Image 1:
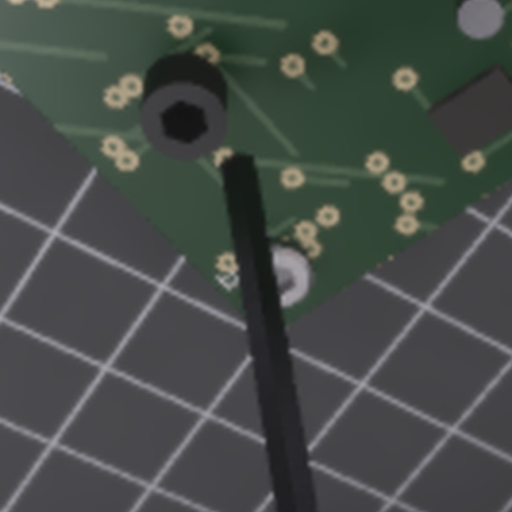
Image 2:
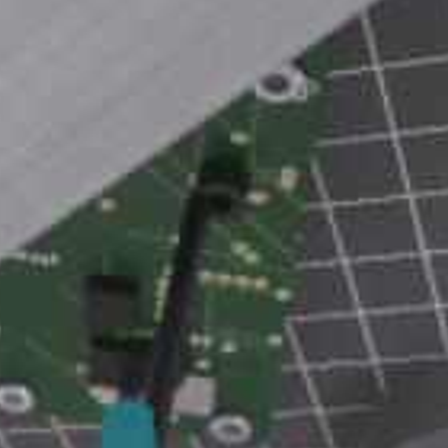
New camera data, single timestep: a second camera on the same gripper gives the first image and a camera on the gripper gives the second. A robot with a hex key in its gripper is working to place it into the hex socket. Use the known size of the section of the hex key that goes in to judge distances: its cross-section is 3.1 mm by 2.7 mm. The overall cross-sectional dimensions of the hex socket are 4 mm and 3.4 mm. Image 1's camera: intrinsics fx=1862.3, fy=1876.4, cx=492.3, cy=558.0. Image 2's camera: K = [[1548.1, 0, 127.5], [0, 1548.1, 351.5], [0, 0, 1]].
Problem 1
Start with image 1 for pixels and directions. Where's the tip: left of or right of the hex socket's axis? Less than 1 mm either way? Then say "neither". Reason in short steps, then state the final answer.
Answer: Tip at [238, 165], hex socket at [184, 122]
Gap along the axis ≈ 3.6 mm
Pushed straight in, it lands at [238, 141]
Its miss has a component of 54.3 px right
Scale that way ≈ 12.95 px/mm
Offset = 54.3 / 12.95 = 4.2 mm
=> Right
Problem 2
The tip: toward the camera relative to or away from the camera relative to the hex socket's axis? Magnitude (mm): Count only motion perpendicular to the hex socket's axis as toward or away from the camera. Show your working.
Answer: Image 1: tip at [238, 165], hex socket at [184, 122]
Image 2: tip at [199, 200], hex socket at [219, 203]
Let g be the gap along the axis, d the offset away from image 1's camera, and s the offset to the right in image 1
s ≈ 4.2 mm
In image 1 it looks 3.0 mm out along the axis: 0.51 g + 0.86 d - 0.02 s = 3.0
In image 2 it looks 0.0 mm out along the axis: 0.72 g - 0.55 d - 0.43 s = 0.0
Solving: g = 3.6 mm, d = 1.4 mm
=> Away, 1.4 mm
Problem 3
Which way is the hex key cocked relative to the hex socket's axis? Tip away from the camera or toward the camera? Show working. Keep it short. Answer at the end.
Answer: If it were straight, the hex key would be seen about 32° from end-on
It's seen about 39° from end-on
Its back end leans 39 - 32 = 7° away from the camera, so its tip points toward the camera
=> Toward
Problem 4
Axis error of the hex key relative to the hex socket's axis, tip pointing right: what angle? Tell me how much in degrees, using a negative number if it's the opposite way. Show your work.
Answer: Tip at [238, 165]
30 mm back along its center line: [287, 452]
If it were straight, that would be at [240, 414]
The difference has a component of 48.8 px right
At about 15.14 px/mm, that's 48.8 / 15.14 = 3.2 mm
Its back end leans asin(3.2 / 30) = 6° that way, so its tip points left
=> -6
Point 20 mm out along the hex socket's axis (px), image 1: [179, 272]
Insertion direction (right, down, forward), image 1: [-0.10, -0.69, 0.72]
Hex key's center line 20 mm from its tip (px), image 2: [177, 308]
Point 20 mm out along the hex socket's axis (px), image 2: [198, 329]
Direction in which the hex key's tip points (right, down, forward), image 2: [0.15, -0.66, 0.73]
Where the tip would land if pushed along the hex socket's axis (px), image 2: [203, 179]
